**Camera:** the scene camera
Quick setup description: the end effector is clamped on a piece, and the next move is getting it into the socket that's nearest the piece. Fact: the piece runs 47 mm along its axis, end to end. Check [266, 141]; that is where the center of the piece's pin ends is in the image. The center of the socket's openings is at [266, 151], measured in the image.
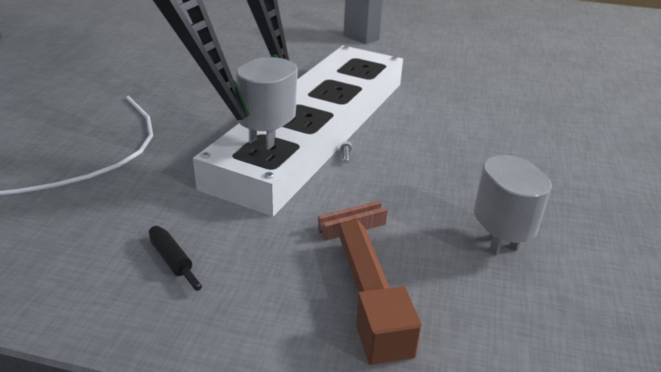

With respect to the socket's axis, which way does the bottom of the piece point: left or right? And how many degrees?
left, 2°

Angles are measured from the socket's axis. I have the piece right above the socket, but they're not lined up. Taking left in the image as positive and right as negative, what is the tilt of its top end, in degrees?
-2°

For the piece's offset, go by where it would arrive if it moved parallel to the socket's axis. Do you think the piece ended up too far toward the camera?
No

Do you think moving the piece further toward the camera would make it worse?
No
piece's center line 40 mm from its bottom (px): [267, 80]
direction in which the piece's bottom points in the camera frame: [-0.07, 0.83, 0.55]
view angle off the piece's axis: 60°
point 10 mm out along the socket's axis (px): [266, 136]
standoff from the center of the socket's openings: 4 mm
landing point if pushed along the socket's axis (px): [266, 146]
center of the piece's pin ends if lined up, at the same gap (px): [266, 145]
